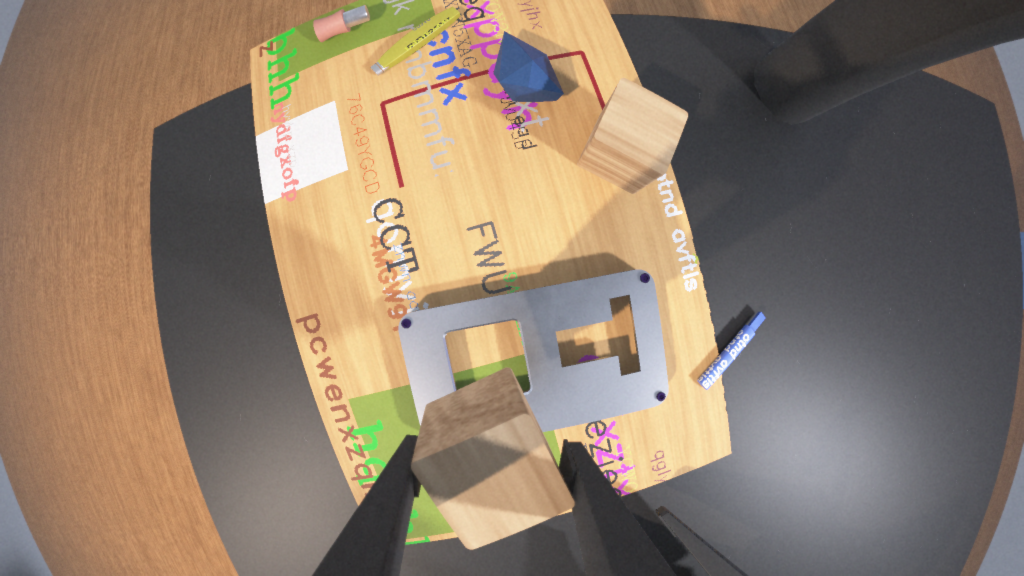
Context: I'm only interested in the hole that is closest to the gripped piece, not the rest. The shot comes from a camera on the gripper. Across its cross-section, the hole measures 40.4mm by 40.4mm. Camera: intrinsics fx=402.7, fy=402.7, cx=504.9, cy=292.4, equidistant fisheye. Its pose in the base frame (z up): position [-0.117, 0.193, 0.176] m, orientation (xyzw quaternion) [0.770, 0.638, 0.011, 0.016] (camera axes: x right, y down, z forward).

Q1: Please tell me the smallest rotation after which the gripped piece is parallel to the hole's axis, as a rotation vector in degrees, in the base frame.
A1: [5, -4, 0]
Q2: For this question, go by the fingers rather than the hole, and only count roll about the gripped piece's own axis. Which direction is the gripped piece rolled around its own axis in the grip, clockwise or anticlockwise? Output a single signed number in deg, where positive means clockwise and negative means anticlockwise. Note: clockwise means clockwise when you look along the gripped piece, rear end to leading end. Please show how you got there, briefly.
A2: Across its leading end, its midline runs from (445, 443) to (529, 405)
Square in the fingers, that would run from (440, 423) to (533, 425)
So it's rolled about 29° anticlockwise
Answer: -29
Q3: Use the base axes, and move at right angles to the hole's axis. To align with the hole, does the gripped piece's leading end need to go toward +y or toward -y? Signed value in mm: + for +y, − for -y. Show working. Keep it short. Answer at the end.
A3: Move to the right ≈ -2.1 mm, along [0.19, 0.98, 0.00]
Move toward the bottom of the picture ≈ -14.4 mm, along [0.98, -0.19, 0.00]
y: -2.1 × 0.98 + -14.4 × -0.19 = 0.7 mm
Answer: 0.7
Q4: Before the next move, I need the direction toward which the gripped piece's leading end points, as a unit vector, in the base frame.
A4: [-0.08, -0.09, -0.99]
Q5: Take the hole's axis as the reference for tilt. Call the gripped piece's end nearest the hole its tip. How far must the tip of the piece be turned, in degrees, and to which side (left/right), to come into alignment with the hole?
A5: 6 degrees, right
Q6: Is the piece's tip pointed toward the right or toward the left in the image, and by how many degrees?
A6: Toward the left, 6°
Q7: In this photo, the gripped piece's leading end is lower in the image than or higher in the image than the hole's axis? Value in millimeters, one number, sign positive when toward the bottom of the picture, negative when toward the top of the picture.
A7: 14.4
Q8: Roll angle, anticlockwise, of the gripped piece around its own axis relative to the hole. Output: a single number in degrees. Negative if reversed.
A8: 15
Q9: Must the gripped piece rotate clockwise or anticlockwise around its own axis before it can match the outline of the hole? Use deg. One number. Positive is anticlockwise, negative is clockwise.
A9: -15
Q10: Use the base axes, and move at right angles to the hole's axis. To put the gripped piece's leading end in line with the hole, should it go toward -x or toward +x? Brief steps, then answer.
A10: Move to the right ≈ -2.1 mm, along [0.19, 0.98, 0.00]
Move toward the bottom of the picture ≈ -14.4 mm, along [0.98, -0.19, 0.00]
x: -2.1 × 0.19 + -14.4 × 0.98 = -14.5 mm
Answer: -x
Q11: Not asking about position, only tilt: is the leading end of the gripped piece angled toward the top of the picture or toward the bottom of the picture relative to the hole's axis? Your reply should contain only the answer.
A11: up
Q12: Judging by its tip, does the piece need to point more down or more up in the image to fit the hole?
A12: down
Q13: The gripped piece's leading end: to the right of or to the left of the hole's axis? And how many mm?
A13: right, 2.1 mm
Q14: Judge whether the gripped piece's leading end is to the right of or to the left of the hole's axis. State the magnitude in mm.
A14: right, 2.1 mm
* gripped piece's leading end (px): (487, 425)
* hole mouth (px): (487, 363)
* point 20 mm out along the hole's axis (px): (485, 371)
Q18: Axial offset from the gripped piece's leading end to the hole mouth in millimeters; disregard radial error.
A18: Can't tell exactly when looking along the axis: probably 40 to 63 mm. A look from the side would help.
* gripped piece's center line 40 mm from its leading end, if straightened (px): (481, 469)
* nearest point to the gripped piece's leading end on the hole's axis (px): (481, 392)
